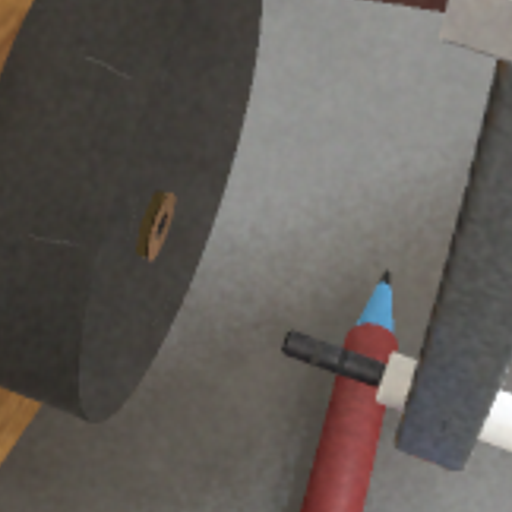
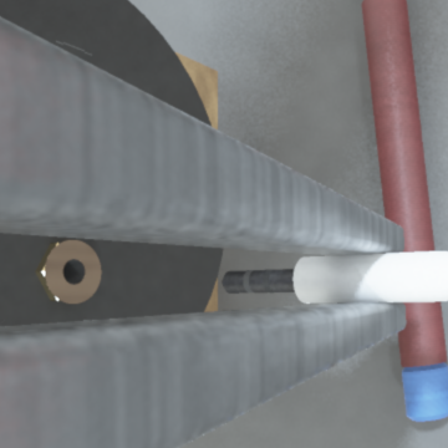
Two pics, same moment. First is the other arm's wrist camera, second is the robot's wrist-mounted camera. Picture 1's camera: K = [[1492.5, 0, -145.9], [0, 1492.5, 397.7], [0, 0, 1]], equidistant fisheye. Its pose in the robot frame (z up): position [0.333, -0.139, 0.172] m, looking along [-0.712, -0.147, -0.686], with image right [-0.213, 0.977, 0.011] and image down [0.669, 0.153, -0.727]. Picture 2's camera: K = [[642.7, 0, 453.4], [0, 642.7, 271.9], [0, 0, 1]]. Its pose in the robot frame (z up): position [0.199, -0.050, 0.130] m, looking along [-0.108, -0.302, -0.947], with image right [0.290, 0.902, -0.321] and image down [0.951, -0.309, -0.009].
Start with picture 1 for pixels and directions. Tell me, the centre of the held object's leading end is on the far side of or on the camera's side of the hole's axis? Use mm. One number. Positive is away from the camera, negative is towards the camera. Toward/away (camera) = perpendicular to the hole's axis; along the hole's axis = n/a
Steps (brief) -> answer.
Picture 1: leading end at [284, 341], hole at [161, 226]
Picture 2: leading end at [227, 282], hole at [74, 271]
Let g be the gap along the axis, d the offset away from picture 1's camera, and s the offset downward in picture 1
s ≈ 8.8 mm
In picture 1 it looks 20.5 mm out along the axis: 0.98 g + 0.21 d = 20.5
In picture 2 it looks 1.9 mm across the axis (down is positive): -0.78 d + 0.63 s = 1.9
Solving: g = 19.9 mm, d = 4.7 mm
Answer: 4.7
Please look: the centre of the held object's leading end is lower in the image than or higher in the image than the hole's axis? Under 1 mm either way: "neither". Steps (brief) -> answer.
Leading end at [284, 341], hole at [161, 226]
Gap along the axis ≈ 20.0 mm
Pushed straight in, it lands at [146, 291]
Its miss has a component of 65.7 px down in the image
Scale that way ≈ 7.48 px/mm
Offset = 65.7 / 7.48 = 8.8 mm
Answer: Lower
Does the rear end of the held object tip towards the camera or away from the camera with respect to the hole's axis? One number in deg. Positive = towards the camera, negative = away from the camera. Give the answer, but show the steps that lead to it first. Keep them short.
If it were straight, the held object would be seen about 84° from end-on
It's seen about 85° from end-on
Its rear end leans 85 - 84 = 1° away from the camera, so its leading end points towards the camera
Answer: -1
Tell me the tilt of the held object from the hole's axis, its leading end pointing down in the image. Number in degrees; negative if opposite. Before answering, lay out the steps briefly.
Leading end at [284, 341]
30 mm back along its center line: [496, 417]
If it were straight, that would be at [496, 420]
The difference has a component of 2.9 px up in the image
At about 7.71 px/mm, that's 2.9 / 7.71 = 0.4 mm
Its rear end leans asin(0.4 / 30) = 1° that way, so its leading end points down in the image
Answer: 1
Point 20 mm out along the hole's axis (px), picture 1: [303, 276]
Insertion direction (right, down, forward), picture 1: [-0.87, -0.35, 0.35]
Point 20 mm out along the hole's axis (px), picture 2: [181, 270]
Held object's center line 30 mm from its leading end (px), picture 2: [405, 277]
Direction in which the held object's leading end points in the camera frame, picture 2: [-0.95, 0.03, 0.32]
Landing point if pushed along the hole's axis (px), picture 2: [126, 282]
